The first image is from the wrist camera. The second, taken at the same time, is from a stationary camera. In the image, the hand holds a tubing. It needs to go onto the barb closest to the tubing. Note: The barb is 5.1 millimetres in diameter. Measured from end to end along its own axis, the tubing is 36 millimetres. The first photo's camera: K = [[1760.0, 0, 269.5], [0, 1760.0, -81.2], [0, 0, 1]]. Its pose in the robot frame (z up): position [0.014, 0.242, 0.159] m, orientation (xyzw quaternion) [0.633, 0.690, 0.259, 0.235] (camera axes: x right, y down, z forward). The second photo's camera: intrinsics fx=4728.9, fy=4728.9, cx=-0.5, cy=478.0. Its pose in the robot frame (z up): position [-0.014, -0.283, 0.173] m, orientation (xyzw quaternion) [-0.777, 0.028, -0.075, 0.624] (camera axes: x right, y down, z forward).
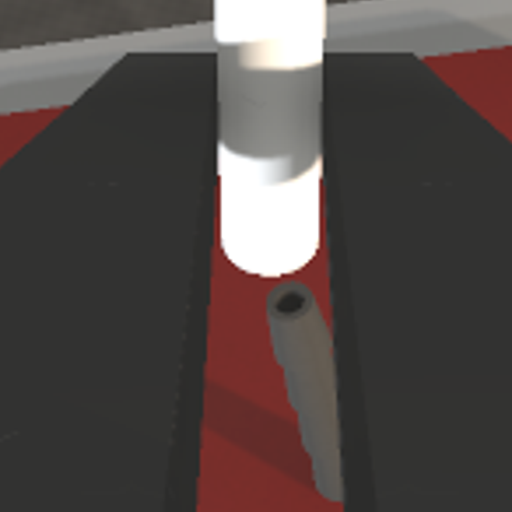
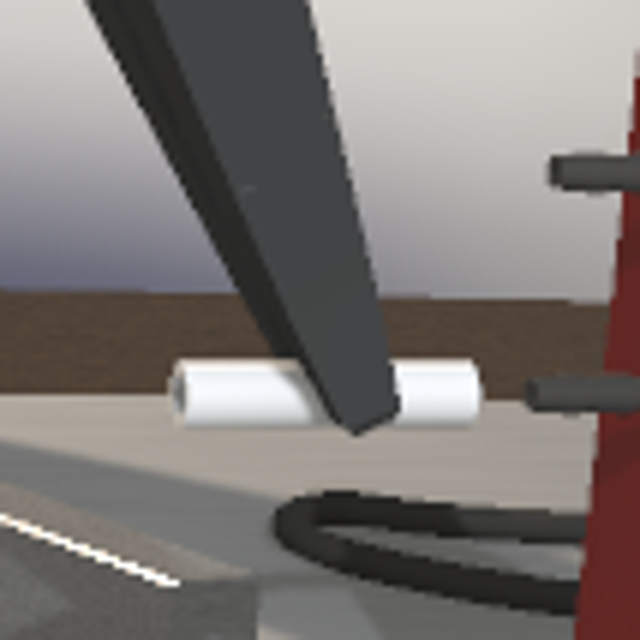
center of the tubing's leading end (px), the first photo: (270, 239)
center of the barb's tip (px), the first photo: (289, 301)
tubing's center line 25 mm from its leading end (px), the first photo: (269, 4)
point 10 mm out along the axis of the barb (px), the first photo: (266, 225)
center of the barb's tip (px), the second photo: (531, 394)
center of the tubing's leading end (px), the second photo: (470, 393)
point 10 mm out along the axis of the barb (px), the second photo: (457, 394)
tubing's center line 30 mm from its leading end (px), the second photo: (226, 395)
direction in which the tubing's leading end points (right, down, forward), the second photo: [0.97, -0.01, 0.23]
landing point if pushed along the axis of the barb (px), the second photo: (531, 393)
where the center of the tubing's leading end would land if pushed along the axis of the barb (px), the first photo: (288, 302)
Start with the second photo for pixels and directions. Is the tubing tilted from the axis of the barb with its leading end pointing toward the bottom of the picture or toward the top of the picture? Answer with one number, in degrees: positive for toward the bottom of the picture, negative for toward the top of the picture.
0
